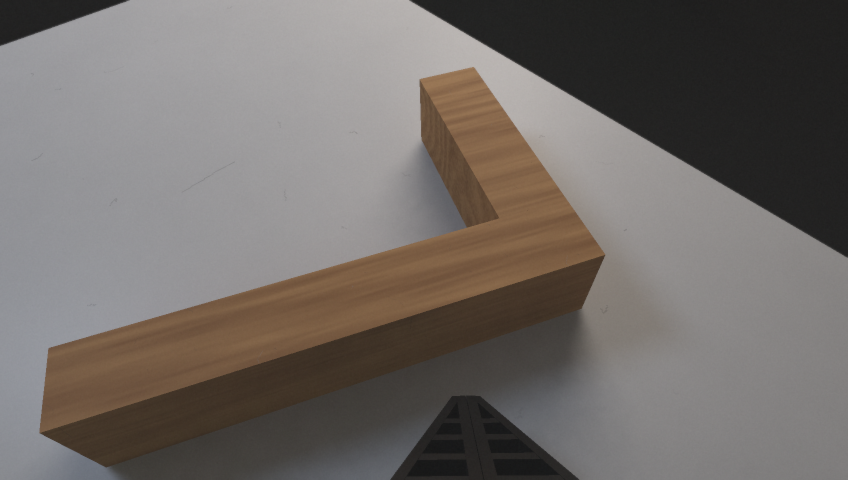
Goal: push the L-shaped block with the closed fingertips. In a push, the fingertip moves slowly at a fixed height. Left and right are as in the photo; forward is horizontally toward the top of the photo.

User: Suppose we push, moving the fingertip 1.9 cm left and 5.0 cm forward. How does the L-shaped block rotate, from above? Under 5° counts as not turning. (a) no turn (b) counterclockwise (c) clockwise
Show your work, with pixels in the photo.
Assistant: The push goes from (466, 415) to (405, 278).
In the photo, it goes mostly up.
The center of mass is at (400, 263). Projected to the push's height, it's at (401, 267).
The push's line passes through the center of mass.
Pushing up, through the center of mass, slides it with almost no turn.
Answer: a

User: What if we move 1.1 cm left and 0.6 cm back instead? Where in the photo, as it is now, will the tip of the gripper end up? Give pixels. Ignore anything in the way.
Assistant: (428, 435)
